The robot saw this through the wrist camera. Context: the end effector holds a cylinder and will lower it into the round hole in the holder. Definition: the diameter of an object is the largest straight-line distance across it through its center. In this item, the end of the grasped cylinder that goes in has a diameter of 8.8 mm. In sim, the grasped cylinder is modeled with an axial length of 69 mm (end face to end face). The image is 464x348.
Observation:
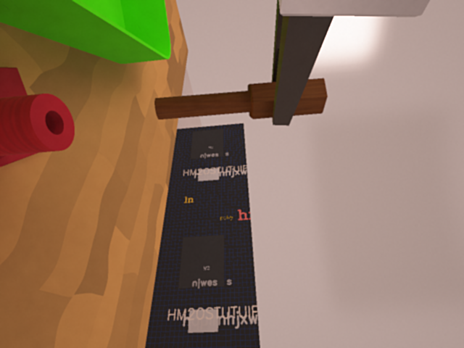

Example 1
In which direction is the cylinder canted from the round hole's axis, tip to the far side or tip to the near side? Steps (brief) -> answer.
If it were straight, the cylinder would be seen about 71° from end-on
It's seen about 77° from end-on
Its back end leans 77 - 71 = 6° to the far side, so its tip points to the near side
Final answer: Near side
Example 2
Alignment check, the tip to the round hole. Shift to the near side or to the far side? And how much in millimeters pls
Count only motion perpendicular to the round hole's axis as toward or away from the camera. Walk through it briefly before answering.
Tip at (157, 109), round hole at (55, 122)
Gap along the axis ≈ 45.2 mm
Pushed straight in, it lands at (55, 118)
Its miss has a component of 1.1 px to the far side
Scale that way ≈ 1.72 px/mm
Offset = 1.1 / 1.72 = 0.6 mm
Final answer: 0.6 mm to the near side
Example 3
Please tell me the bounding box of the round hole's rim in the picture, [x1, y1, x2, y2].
[45, 110, 63, 134]
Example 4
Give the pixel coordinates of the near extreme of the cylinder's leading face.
(155, 109)
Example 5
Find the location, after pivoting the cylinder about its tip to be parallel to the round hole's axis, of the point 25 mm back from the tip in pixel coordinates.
(217, 103)
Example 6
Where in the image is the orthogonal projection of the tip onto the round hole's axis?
(157, 113)
